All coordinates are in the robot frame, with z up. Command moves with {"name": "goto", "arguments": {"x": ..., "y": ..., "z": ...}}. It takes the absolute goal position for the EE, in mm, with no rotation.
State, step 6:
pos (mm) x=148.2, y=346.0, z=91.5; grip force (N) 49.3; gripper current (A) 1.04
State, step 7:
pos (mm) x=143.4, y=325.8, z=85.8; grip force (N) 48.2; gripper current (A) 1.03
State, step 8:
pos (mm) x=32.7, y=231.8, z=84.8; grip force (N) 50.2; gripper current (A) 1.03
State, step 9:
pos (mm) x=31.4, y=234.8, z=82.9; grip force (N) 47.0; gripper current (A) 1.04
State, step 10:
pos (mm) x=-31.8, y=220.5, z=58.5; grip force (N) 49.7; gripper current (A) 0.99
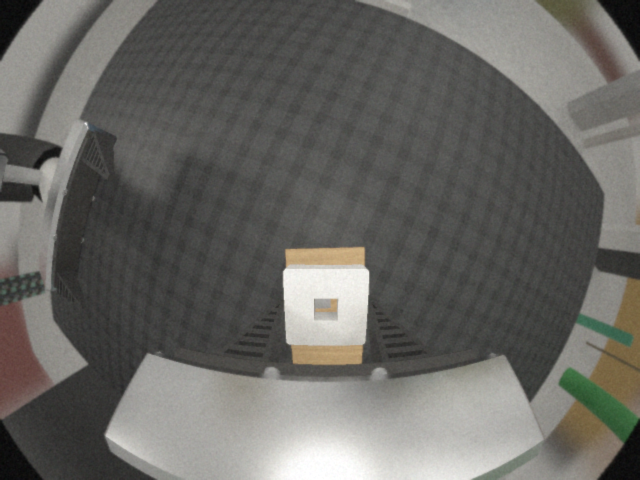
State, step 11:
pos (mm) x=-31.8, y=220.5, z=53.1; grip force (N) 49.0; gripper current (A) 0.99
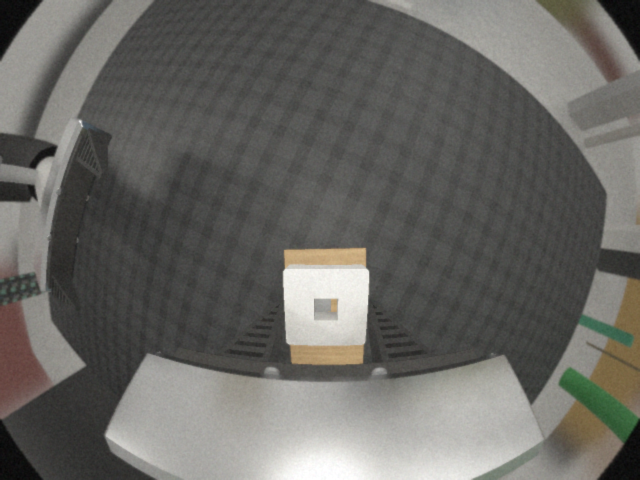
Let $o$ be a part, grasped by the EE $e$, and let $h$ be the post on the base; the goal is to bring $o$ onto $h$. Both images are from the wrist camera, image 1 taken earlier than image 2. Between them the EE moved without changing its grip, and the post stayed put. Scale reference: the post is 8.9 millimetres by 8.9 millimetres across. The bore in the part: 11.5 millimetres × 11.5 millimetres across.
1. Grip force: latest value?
49.0 N
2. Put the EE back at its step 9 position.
{"name": "goto", "arguments": {"x": 31.4, "y": 234.8, "z": 82.9}}
